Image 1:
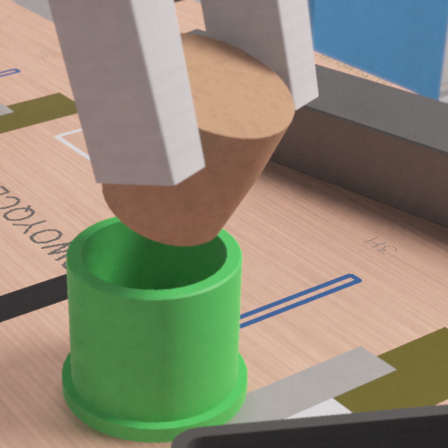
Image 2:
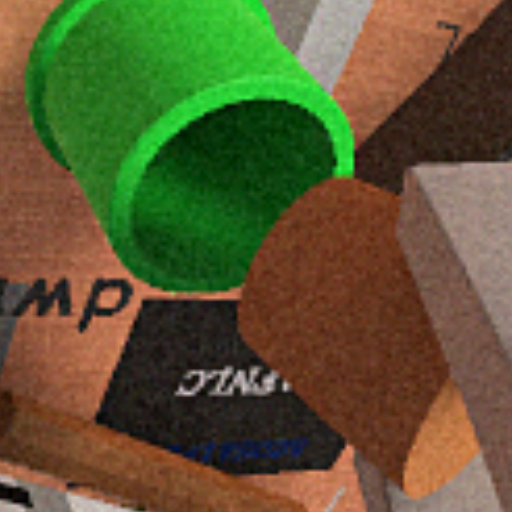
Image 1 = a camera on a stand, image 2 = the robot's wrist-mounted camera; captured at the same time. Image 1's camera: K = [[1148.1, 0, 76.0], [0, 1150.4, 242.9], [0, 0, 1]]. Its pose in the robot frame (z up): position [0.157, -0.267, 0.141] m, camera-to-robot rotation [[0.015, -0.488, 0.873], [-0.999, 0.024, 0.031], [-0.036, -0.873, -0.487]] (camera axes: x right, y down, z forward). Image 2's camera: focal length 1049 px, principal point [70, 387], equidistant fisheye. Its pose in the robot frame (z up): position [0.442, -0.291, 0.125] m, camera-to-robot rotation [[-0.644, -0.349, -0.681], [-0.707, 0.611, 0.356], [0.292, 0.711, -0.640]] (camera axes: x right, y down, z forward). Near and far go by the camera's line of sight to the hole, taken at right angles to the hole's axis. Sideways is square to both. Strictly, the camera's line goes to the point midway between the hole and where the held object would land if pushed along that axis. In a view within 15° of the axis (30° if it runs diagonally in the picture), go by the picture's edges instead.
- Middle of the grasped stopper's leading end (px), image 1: [163, 200]
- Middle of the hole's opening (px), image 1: [153, 251]
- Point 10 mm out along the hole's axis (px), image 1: [153, 205]
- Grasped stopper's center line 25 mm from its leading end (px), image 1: [210, 92]
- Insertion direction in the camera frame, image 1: [0.04, 0.87, 0.49]
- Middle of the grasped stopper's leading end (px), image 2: [307, 264]
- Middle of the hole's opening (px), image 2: [236, 194]
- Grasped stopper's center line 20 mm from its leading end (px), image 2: [438, 354]
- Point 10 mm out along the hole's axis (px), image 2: [270, 243]
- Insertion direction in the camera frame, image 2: [-0.29, -0.71, 0.64]
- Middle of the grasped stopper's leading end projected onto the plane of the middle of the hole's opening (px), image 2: [262, 200]
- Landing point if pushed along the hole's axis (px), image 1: [163, 261]

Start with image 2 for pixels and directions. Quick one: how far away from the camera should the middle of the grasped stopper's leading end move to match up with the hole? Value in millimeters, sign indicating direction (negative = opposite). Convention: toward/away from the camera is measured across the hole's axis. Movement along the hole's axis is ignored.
-3.5

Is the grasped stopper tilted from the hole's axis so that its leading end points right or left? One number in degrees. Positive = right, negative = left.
-19.6

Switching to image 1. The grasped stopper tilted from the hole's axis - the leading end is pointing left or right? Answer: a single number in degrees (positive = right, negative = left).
-18.3

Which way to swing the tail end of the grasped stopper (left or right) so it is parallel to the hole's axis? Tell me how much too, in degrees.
Left, 18.3°
